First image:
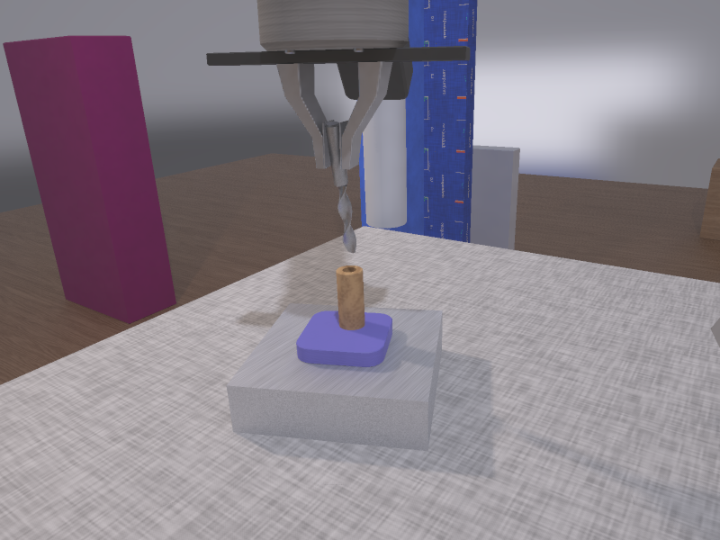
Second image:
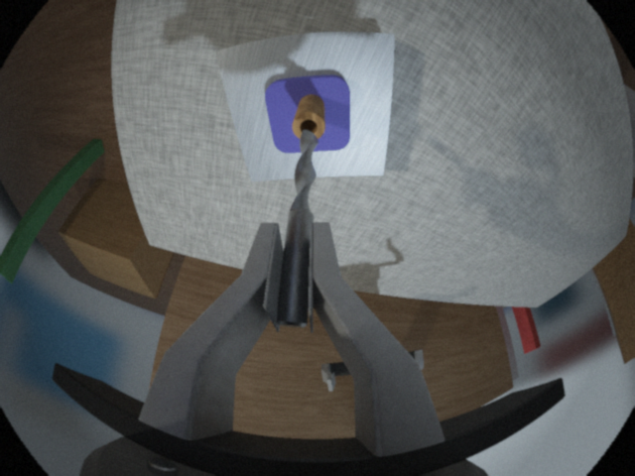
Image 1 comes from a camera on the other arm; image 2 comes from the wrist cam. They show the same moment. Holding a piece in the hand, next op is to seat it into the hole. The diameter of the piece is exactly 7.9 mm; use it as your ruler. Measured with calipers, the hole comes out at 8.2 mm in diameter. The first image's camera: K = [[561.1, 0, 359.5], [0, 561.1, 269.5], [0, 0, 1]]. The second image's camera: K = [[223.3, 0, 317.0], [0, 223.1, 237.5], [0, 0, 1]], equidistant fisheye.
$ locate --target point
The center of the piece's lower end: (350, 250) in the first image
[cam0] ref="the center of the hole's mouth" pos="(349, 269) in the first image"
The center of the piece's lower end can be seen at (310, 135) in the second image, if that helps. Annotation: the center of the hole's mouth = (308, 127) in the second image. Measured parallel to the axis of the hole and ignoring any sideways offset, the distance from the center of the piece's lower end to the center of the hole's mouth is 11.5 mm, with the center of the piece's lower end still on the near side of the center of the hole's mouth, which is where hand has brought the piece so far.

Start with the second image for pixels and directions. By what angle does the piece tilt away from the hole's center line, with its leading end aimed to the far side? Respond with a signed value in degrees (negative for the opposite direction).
-11
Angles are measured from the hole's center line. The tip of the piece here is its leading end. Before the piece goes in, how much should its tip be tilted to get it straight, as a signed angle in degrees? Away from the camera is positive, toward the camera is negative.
+11°
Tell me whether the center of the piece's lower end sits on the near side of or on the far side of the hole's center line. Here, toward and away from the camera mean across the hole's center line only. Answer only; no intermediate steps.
near side
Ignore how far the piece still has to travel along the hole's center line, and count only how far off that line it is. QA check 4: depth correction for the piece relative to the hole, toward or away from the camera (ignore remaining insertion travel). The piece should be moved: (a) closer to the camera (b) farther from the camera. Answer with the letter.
b
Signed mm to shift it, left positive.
1 mm
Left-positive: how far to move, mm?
1 mm
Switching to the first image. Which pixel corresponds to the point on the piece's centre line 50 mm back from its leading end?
(339, 168)
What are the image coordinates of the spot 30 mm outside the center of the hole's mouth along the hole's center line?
(346, 219)
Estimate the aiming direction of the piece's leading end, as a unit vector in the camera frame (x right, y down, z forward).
[0.12, 0.85, 0.51]
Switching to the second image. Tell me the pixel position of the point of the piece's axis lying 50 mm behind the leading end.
(298, 240)
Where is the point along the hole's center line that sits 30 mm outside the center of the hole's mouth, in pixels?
(304, 158)
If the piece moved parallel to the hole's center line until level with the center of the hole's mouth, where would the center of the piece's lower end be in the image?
(311, 125)
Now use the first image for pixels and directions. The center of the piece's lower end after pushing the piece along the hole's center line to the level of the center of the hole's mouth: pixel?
(351, 269)
